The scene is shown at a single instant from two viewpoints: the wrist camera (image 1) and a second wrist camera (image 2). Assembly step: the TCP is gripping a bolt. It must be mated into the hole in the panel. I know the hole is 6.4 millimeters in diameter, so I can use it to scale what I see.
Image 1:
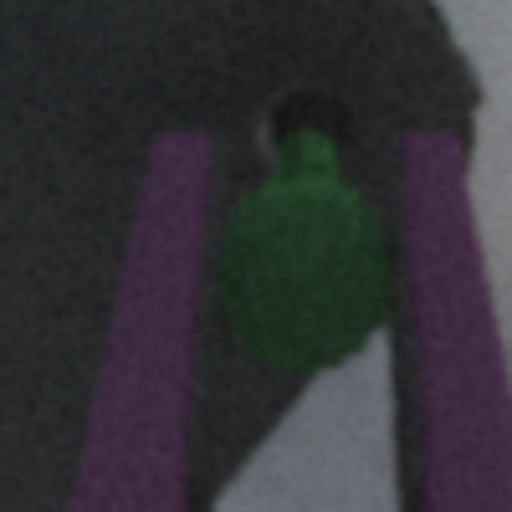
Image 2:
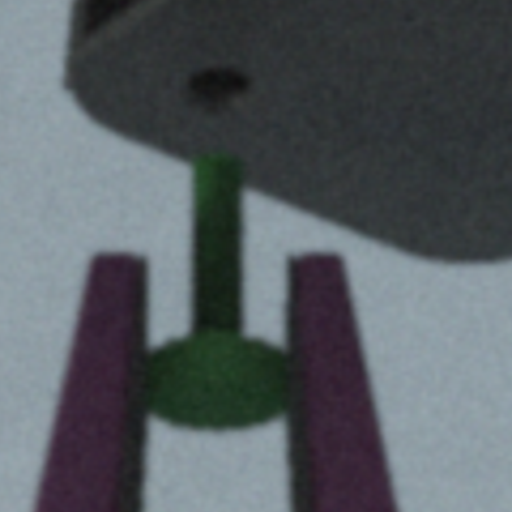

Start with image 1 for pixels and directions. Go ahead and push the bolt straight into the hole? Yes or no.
Yes. It's lined up and straight, so slide it straight in.
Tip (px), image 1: (306, 161)
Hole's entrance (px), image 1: (305, 131)
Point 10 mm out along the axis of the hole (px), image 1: (305, 178)
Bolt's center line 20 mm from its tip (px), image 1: (305, 276)
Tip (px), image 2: (217, 163)
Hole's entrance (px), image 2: (219, 91)
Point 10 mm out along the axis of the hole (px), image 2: (218, 189)
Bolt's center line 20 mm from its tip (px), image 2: (217, 393)
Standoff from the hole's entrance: 7.3 mm
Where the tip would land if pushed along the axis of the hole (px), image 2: (218, 93)
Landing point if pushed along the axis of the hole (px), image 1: (306, 127)
